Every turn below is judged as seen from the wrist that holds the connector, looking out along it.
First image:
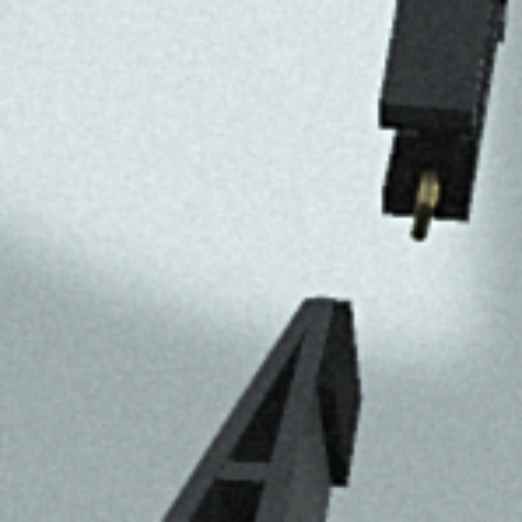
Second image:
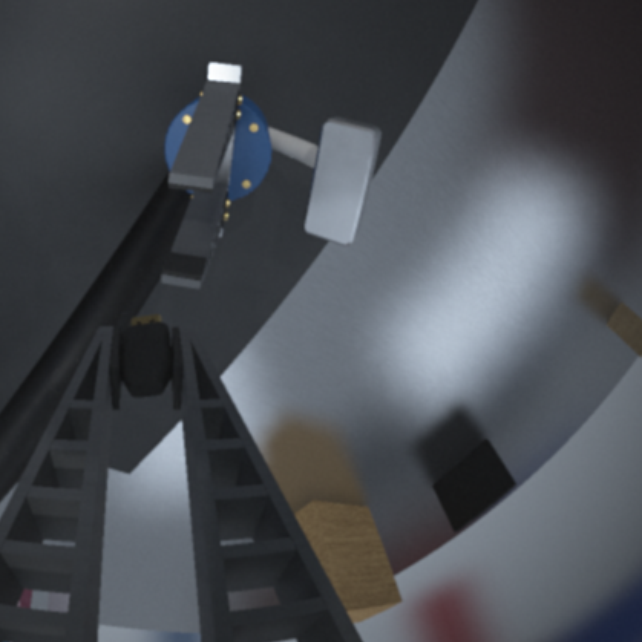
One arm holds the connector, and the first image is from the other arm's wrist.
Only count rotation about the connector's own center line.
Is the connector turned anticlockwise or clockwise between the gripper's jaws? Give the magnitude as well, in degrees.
Anticlockwise, 10°
